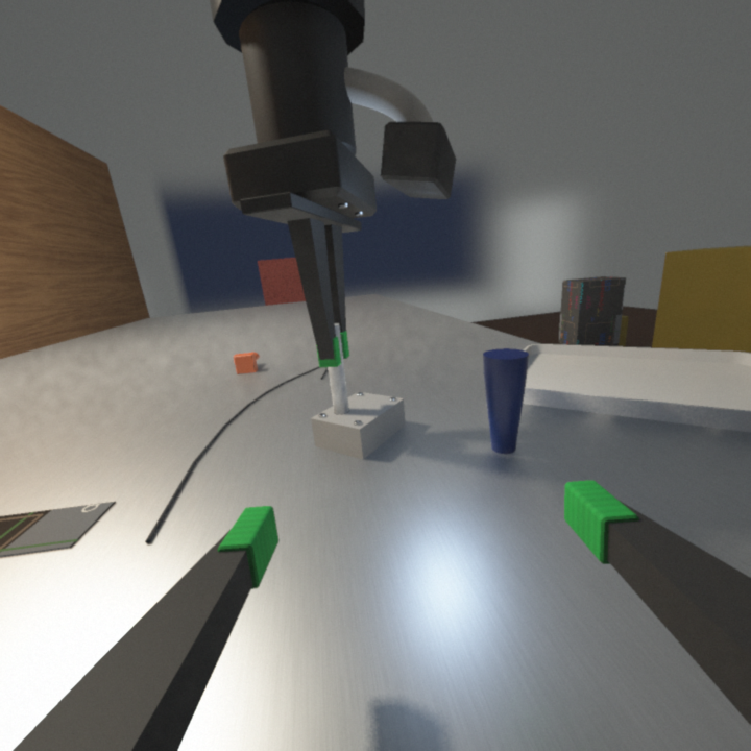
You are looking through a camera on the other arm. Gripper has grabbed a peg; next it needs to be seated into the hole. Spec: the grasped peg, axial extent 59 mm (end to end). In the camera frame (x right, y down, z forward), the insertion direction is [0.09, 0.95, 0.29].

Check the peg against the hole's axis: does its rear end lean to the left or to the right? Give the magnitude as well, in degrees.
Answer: 0°
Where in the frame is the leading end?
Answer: [341, 411]
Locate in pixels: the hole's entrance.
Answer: [341, 411]
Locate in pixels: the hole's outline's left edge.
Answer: [333, 412]
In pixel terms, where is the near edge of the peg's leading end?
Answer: [342, 414]
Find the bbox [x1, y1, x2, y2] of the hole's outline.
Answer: [333, 408, 349, 414]
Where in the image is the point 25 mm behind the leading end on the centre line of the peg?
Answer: [337, 376]
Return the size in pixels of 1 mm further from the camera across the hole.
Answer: 0.6
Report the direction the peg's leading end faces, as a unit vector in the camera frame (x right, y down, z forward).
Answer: [0.09, 0.95, 0.29]
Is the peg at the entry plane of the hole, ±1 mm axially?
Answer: yes
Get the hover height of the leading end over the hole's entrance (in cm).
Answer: 0.02 cm
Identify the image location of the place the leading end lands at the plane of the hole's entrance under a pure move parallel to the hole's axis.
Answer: [341, 411]
